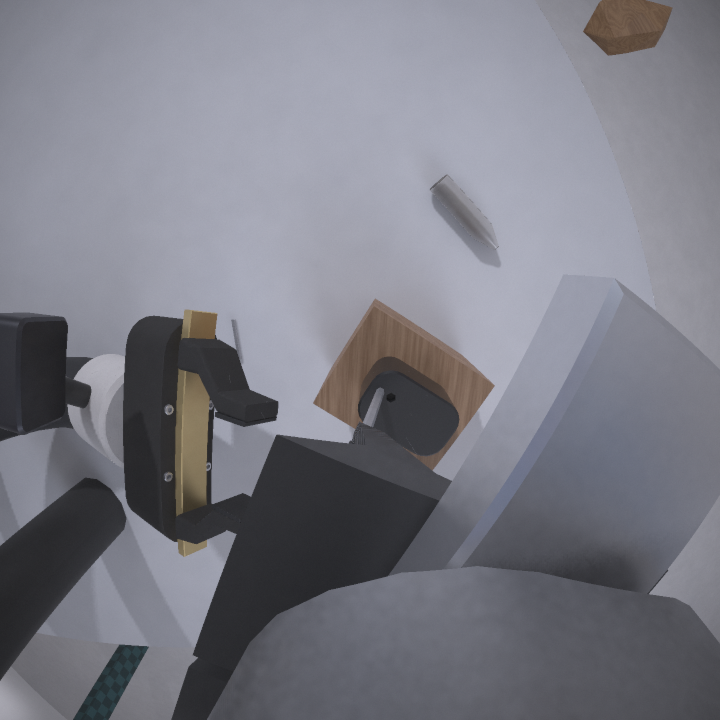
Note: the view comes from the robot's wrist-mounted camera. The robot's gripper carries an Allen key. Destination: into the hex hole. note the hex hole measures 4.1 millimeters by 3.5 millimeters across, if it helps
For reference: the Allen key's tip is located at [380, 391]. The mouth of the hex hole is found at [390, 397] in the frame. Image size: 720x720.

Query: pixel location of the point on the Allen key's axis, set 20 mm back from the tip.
[375, 406]
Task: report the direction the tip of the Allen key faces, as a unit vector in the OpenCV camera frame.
[0.13, -0.20, 0.97]
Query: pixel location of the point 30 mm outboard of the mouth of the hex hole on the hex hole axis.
[393, 425]
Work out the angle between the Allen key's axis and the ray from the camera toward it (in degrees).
15.6
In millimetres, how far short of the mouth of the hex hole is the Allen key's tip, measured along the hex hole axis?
0 mm
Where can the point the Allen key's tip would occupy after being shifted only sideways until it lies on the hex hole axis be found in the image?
[390, 397]
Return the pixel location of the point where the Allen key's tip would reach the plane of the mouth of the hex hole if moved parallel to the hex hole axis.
[380, 391]
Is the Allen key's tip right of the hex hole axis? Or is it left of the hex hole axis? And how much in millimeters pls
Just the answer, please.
4 mm left
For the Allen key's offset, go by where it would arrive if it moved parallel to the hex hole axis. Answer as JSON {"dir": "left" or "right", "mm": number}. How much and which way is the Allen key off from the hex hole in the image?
{"dir": "left", "mm": 4}
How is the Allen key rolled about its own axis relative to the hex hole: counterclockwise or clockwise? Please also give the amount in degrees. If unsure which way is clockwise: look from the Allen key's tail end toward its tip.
Unclear from this view: probably between 8.0° clockwise and 21.0° counterclockwise. A closer look or another angle would help.
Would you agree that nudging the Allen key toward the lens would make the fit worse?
Yes
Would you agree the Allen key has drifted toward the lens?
Yes
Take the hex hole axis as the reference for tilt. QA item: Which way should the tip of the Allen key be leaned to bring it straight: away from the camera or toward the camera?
The tip should be leaned 2.0° toward the camera.
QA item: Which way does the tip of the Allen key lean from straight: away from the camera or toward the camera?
The tip leans 2.0° away from the camera.
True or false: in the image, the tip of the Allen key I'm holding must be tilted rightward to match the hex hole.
False
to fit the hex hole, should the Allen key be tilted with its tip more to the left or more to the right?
left
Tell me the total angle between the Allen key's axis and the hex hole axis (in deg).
5.9
